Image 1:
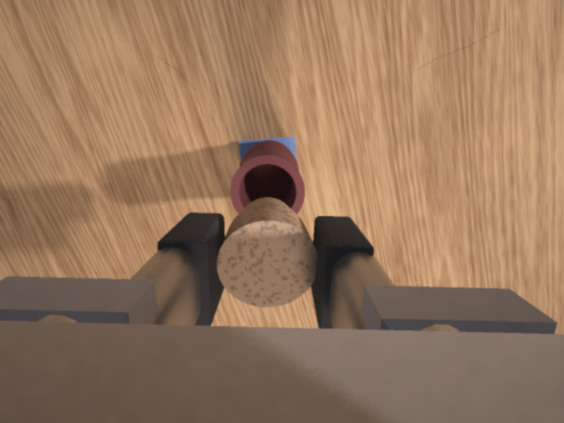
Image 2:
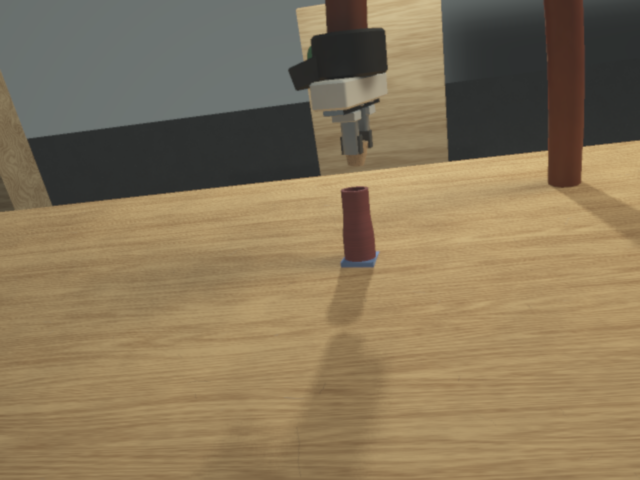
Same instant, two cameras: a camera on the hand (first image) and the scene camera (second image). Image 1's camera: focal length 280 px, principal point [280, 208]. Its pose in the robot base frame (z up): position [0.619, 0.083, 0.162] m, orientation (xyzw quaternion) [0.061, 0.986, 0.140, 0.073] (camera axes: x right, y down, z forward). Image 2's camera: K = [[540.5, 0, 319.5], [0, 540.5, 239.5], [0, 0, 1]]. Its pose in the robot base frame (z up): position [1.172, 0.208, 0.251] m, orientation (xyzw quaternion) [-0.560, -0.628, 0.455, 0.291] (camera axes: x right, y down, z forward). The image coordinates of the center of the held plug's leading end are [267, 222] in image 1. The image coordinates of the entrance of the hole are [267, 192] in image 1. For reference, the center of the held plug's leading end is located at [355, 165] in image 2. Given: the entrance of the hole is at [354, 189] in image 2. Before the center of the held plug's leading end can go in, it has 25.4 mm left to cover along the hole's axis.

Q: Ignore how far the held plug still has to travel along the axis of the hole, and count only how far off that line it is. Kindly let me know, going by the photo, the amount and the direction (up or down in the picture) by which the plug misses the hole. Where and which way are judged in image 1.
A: Down, 3.8 mm
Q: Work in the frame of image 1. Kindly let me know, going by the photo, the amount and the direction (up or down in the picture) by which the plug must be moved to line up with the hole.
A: Up, 3.8 mm
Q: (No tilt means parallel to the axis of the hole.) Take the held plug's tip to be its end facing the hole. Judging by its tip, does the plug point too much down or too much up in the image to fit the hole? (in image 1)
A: up
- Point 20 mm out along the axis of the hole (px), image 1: [266, 206]
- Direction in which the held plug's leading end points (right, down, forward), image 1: [-0.05, -0.37, 0.93]
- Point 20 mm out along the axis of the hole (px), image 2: [352, 170]
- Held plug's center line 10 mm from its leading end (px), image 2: [356, 155]
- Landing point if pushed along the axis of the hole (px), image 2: [357, 188]
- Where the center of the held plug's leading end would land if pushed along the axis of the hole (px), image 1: [268, 202]
